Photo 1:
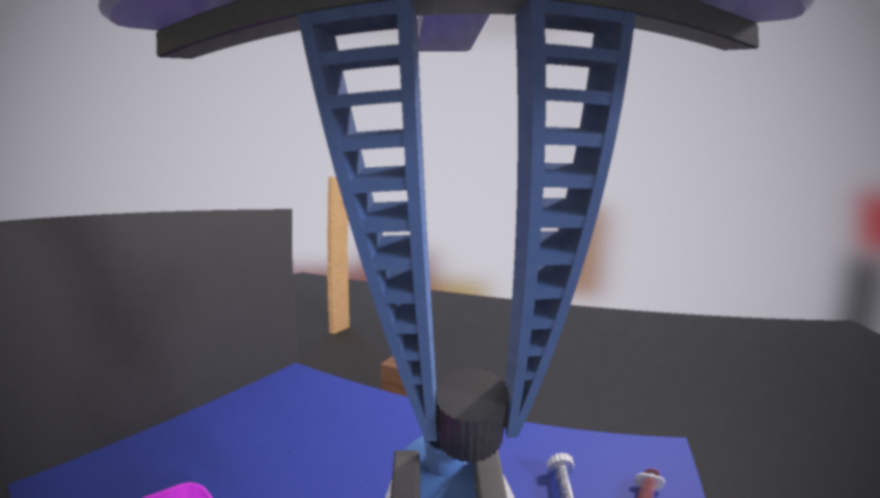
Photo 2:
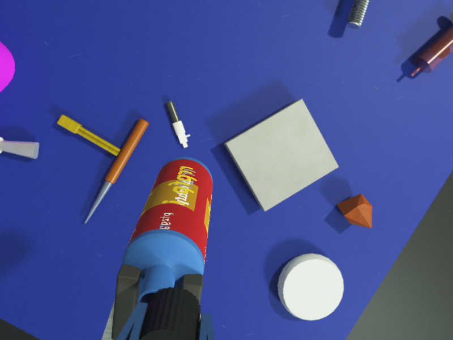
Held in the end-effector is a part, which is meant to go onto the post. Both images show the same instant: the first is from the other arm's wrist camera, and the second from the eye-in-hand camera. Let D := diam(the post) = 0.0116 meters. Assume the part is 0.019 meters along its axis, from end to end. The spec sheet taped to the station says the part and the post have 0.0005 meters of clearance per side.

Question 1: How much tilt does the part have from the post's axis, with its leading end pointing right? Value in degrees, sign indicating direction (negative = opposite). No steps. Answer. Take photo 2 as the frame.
0.0
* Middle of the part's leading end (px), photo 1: (470, 436)
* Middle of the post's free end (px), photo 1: (443, 436)
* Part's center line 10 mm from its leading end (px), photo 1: (471, 415)
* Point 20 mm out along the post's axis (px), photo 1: (441, 391)
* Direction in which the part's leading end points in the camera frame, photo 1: [0.04, 0.90, 0.43]
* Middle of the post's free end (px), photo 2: (153, 303)
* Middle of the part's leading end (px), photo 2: (174, 308)
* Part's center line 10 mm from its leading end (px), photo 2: (170, 329)
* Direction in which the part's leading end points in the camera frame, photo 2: [0.01, -0.38, 0.93]
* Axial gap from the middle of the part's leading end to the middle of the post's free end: 0.2 mm
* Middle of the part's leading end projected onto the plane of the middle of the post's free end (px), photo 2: (174, 307)
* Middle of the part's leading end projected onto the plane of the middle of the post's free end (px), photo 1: (470, 436)
